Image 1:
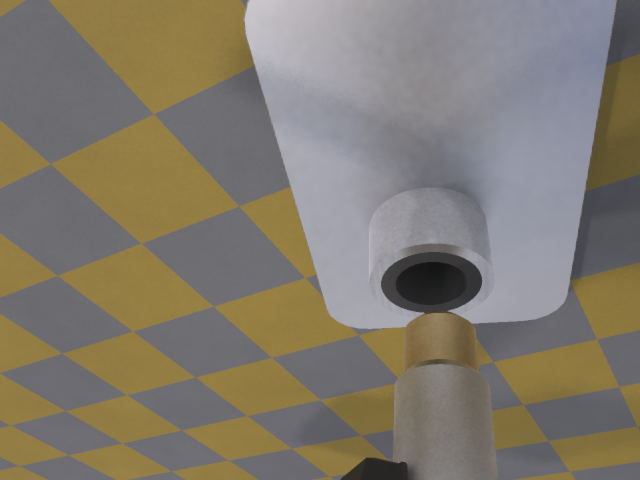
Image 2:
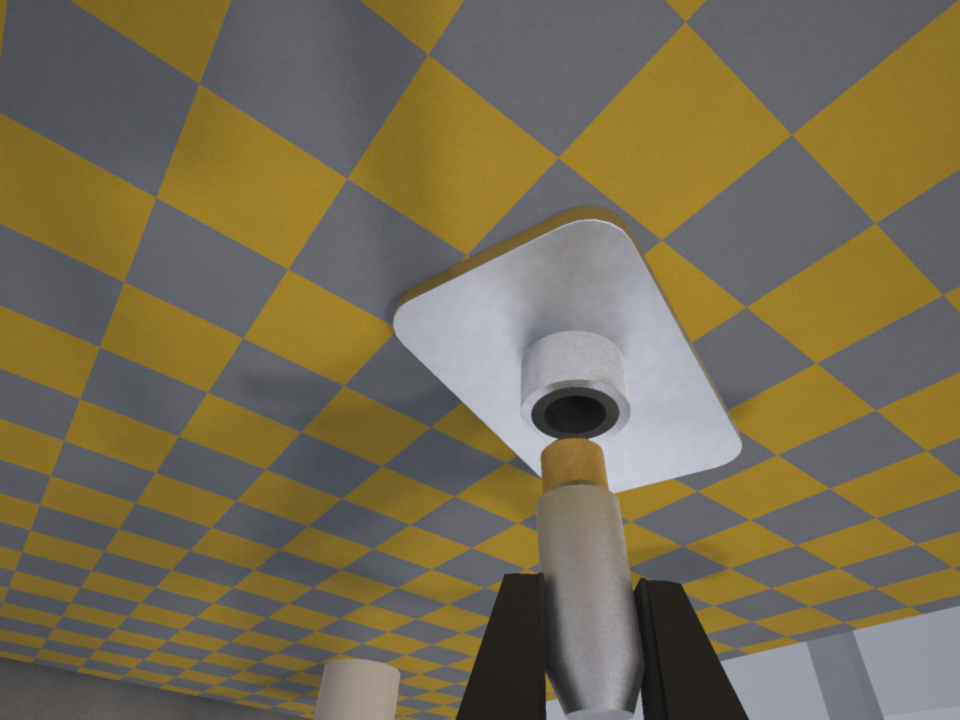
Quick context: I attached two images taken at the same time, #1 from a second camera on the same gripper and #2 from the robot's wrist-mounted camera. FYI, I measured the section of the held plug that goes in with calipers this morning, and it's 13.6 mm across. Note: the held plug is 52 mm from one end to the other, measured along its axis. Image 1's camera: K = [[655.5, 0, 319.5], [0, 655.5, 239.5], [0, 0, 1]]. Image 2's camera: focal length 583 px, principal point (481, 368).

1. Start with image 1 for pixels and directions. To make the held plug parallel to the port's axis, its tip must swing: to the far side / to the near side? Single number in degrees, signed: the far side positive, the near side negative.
-2
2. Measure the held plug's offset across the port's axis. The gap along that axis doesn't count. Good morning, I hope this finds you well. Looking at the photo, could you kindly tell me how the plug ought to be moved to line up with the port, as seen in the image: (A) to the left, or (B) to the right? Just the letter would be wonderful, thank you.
A
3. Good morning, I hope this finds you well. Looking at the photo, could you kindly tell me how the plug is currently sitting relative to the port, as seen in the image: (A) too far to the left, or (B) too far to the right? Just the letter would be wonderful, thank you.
B
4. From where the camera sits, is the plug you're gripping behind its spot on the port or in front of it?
Behind
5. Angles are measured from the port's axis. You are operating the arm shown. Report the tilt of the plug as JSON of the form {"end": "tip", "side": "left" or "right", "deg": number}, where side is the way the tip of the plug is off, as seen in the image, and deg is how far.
{"end": "tip", "side": "right", "deg": 2}
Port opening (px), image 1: (431, 284)
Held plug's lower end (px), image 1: (439, 325)
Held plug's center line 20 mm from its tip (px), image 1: (442, 420)
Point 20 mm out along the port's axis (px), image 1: (437, 371)
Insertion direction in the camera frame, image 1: [0.06, -0.75, 0.66]
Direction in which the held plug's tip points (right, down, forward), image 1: [0.09, -0.74, 0.67]
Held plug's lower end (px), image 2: (570, 448)
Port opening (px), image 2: (574, 415)
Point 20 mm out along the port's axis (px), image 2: (579, 491)
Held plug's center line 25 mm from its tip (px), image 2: (582, 557)
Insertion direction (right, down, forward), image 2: [0.05, -0.74, 0.67]
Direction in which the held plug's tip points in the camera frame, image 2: [0.01, -0.75, 0.66]
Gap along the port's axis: 0.9 cm
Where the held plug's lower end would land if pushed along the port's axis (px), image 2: (569, 414)
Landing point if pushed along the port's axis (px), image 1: (436, 286)
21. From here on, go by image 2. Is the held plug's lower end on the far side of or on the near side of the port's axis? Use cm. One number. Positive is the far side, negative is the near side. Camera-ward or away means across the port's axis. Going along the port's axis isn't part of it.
0.0
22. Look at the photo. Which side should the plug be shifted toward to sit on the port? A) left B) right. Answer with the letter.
B
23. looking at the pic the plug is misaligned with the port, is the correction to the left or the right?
to the right
